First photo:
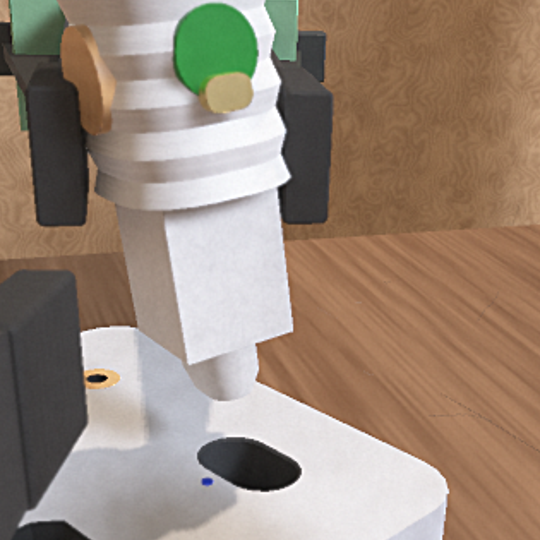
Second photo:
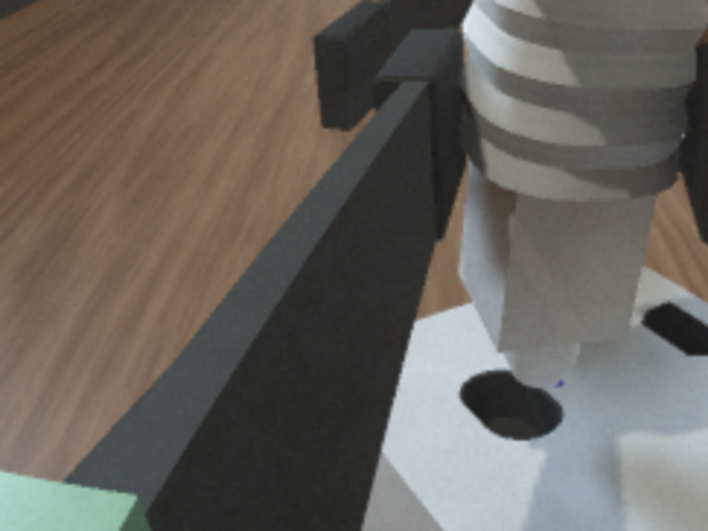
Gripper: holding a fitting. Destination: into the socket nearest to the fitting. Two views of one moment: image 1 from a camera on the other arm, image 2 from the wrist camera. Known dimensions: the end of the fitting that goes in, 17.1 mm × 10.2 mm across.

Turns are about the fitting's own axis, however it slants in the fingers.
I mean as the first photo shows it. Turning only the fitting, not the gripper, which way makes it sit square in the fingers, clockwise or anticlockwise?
Clockwise
